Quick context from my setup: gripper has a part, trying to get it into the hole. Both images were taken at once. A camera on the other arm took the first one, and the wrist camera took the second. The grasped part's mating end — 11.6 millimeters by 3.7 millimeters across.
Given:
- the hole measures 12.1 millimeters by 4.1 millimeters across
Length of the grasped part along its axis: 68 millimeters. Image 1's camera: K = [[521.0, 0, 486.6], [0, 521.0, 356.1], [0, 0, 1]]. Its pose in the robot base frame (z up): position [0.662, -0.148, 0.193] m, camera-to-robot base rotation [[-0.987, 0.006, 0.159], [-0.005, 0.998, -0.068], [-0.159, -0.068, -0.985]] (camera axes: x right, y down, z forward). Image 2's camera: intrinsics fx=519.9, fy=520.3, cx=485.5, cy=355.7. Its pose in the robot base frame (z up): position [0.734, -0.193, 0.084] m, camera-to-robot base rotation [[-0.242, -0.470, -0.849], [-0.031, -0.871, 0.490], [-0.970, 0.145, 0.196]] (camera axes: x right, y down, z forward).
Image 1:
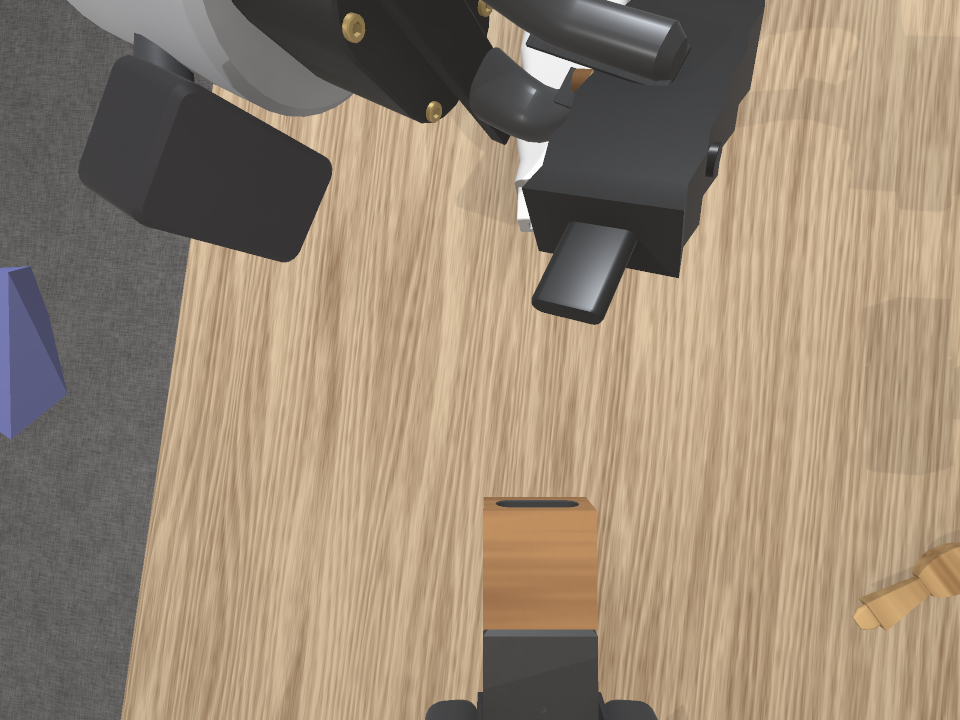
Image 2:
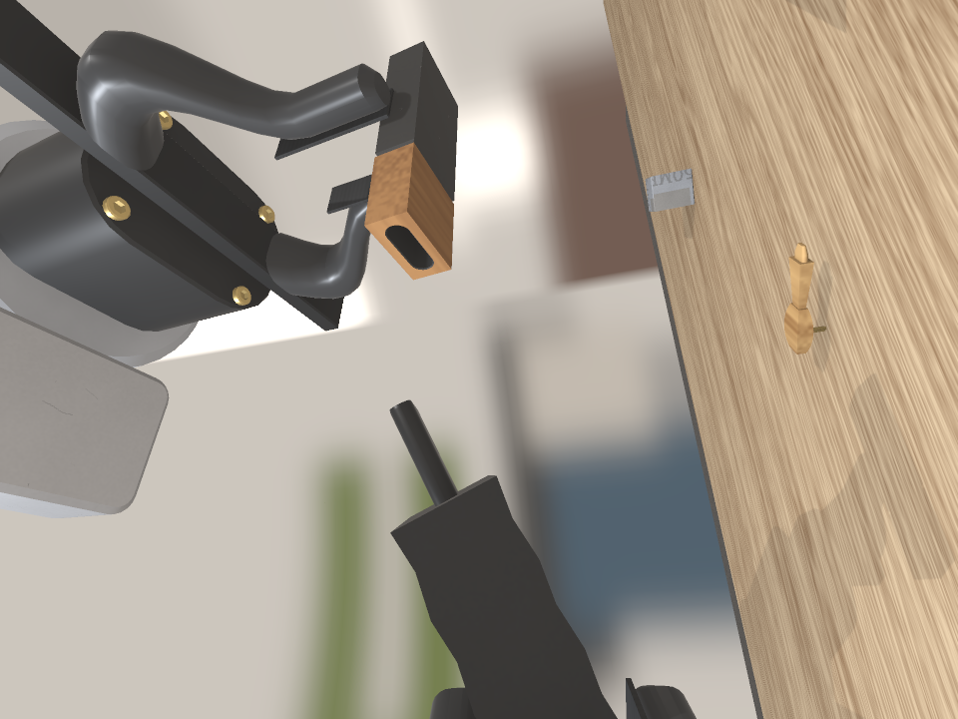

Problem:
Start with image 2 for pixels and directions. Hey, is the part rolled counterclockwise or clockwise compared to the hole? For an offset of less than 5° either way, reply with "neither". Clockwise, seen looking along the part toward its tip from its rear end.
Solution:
clockwise
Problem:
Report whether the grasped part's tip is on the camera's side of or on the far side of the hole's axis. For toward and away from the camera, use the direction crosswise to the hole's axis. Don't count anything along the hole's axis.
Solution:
far side
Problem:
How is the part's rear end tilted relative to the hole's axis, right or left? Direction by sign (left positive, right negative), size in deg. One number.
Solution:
-30
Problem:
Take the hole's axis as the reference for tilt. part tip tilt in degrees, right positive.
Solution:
-30
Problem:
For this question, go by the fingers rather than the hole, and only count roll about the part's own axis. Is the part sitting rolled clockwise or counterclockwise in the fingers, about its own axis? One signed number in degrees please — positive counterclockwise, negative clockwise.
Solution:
-4
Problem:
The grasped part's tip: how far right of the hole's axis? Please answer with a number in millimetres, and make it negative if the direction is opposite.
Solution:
1
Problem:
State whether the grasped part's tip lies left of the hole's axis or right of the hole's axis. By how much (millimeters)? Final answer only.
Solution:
right, 1 mm
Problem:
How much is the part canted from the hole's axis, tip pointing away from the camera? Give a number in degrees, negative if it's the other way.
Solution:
-12
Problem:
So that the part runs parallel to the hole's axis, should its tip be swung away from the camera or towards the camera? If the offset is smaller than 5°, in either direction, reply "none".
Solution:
away
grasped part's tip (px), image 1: (565,311)
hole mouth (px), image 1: (537,503)
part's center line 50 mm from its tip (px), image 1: (666,92)
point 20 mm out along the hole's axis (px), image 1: (536,370)
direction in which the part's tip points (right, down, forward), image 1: [-0.42, 0.83, -0.35]
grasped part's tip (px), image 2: (403,408)
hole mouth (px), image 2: (410,248)
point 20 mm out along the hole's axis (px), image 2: (401,346)
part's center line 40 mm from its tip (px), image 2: (523,654)
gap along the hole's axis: 29 mm
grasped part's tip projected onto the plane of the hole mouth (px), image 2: (415,264)
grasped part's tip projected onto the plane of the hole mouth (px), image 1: (566,505)
